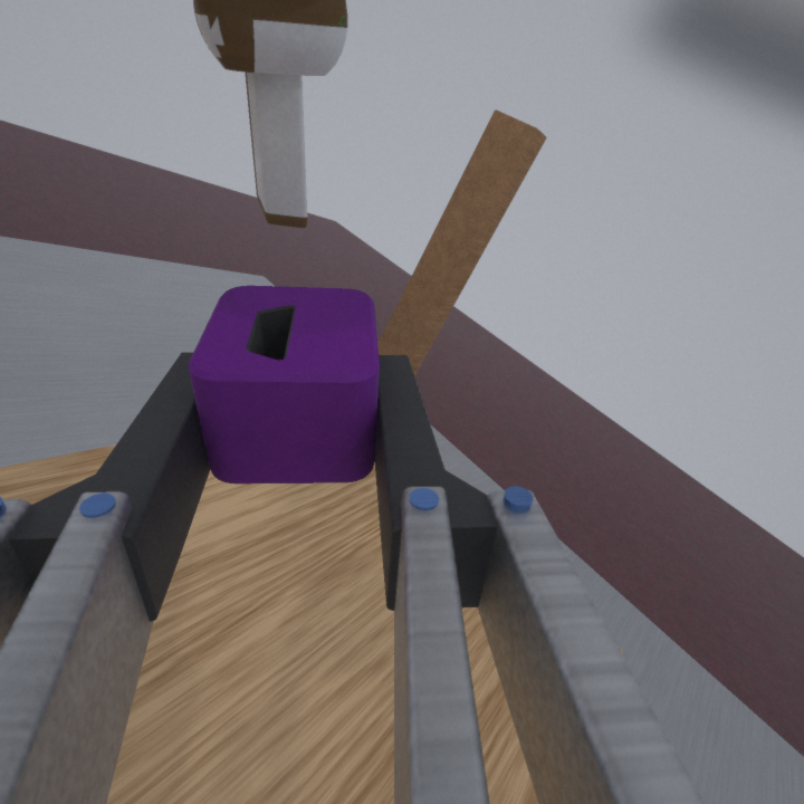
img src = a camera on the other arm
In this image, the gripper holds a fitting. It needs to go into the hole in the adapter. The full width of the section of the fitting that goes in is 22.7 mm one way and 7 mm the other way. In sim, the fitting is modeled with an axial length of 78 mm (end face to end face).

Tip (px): [279, 210]
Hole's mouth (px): [271, 329]
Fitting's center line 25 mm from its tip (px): [268, 56]
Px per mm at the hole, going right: 4.8
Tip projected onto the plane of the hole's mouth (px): [287, 317]

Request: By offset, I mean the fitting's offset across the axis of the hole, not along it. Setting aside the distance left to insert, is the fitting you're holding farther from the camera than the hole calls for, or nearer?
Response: Farther

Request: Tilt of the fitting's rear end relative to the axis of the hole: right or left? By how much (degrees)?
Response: 0°

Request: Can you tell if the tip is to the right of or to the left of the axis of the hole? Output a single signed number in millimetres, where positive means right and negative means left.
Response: +3.6

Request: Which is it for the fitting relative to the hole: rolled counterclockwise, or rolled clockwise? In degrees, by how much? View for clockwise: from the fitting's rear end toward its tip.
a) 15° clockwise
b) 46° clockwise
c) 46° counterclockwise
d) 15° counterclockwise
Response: d

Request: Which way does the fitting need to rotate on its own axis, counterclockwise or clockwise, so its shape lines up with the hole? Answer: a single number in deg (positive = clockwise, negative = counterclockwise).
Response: +15
